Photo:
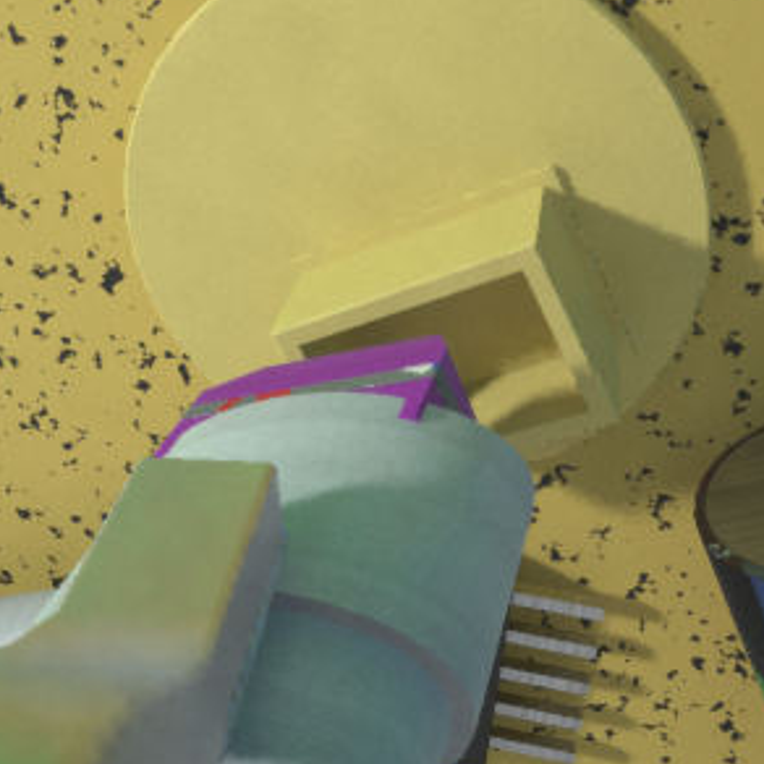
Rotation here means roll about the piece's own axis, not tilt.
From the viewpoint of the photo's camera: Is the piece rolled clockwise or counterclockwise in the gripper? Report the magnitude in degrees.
counterclockwise, 19°
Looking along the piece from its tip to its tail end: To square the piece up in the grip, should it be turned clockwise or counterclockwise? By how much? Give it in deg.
counterclockwise, 19°
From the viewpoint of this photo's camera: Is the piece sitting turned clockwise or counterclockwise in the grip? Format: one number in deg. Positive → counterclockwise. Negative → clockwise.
19
